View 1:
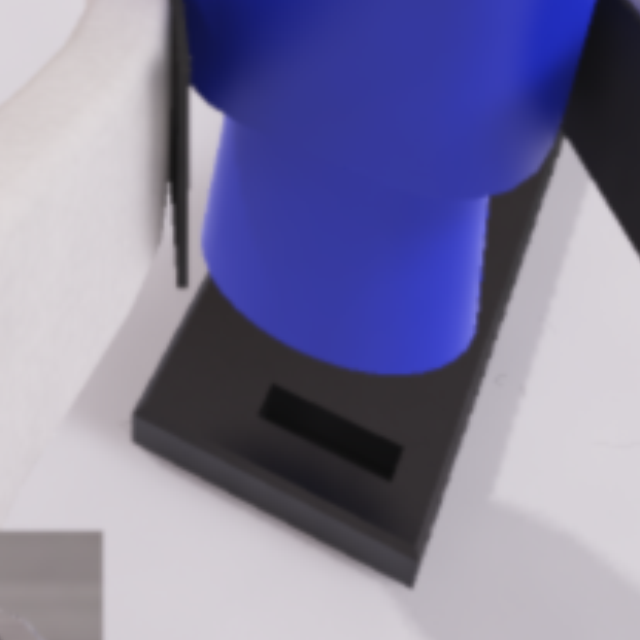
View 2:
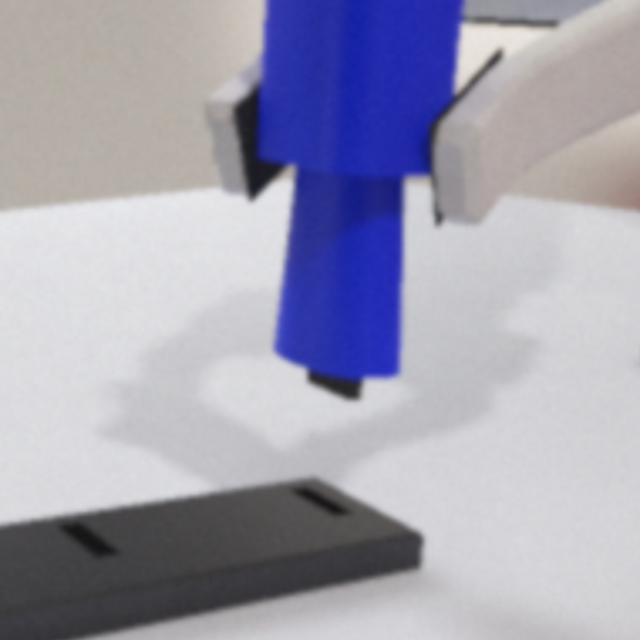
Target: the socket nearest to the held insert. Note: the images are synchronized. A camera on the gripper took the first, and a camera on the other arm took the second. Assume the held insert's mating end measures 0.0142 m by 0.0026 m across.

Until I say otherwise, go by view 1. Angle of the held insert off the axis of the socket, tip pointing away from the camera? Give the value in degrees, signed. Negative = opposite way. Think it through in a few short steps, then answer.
Tip at [329, 307]
30 mm back along its center line: [356, 123]
If it were straight, that would be at [357, 125]
The difference has a component of 1.8 px away from the camera
At about 8.5 px/mm, that's 1.8 / 8.5 = 0.2 mm
Its top leans asin(0.2 / 30) = 0° that way
Final answer: 0
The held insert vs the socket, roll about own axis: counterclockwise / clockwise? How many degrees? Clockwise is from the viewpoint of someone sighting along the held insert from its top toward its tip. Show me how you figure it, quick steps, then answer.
Across its tip, its midline runs from [271, 280] to [390, 334]
Matched to the socket, that would run from [271, 280] to [390, 334]
So it's rolled about 0°
Final answer: 0°
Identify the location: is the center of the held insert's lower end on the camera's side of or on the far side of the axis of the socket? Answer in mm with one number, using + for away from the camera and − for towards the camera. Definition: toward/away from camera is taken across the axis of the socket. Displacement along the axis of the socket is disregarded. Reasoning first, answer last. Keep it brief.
View 1: tip at [329, 307], socket at [329, 431]
View 2: tip at [333, 391], socket at [320, 501]
Let g be the gap along the axis, d the offset away from view 1's camera, and s the offset to the right in view 1
s ≈ -2.1 mm
In view 1 it looks 11.7 mm out along the axis: 0.48 g + 0.88 d + 0.01 s = 11.7
In view 2 it looks 20.0 mm out along the axis: 0.94 g - 0.25 d + 0.22 s = 20.0
Solving: g = 22.1 mm, d = 1.3 mm
Final answer: 1.3
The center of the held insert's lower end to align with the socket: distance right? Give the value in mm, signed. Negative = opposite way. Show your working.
Tip at [329, 307], socket at [329, 431]
Gap along the axis ≈ 22.1 mm
Pushed straight in, it lands at [313, 415]
Its miss has a component of 19.2 px left
Scale that way ≈ 8.98 px/mm
Offset = 19.2 / 8.98 = 2.1 mm
Final answer: 2.1
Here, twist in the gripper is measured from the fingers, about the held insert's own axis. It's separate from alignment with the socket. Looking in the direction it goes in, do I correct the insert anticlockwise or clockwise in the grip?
anticlockwise
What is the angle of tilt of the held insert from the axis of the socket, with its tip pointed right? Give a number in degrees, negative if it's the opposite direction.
0
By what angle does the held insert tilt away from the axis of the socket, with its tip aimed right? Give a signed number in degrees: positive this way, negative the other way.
0
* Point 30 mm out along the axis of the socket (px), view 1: [355, 279]
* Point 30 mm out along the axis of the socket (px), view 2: [332, 345]
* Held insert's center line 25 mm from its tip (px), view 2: [343, 252]
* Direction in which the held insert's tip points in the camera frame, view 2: [-0.06, 0.93, 0.37]
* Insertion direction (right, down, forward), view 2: [-0.07, 0.93, 0.36]
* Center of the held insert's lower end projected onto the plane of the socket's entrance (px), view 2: [324, 505]
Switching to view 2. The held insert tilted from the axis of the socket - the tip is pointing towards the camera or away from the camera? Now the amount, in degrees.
0°
